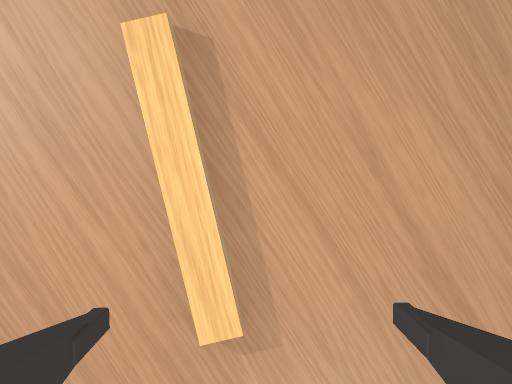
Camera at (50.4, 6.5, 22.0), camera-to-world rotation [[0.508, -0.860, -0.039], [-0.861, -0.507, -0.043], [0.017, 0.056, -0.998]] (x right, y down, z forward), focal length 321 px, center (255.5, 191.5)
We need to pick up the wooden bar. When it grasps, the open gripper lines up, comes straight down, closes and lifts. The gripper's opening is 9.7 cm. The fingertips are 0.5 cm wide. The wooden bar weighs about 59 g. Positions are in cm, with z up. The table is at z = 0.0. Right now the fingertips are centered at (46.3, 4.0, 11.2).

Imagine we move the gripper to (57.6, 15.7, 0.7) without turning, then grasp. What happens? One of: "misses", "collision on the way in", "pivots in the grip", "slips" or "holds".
misses

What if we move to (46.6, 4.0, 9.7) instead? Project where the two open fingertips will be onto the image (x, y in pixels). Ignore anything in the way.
(131, 293) and (379, 289)

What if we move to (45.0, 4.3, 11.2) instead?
(84, 345) and (365, 340)

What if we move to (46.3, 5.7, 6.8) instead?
(117, 258) and (320, 255)

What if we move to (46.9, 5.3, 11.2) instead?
(84, 281) and (369, 277)

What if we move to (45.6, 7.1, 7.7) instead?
(74, 261) and (290, 258)

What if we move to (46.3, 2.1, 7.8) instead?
(180, 304) and (393, 300)

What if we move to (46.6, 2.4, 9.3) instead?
(170, 309) and (409, 305)
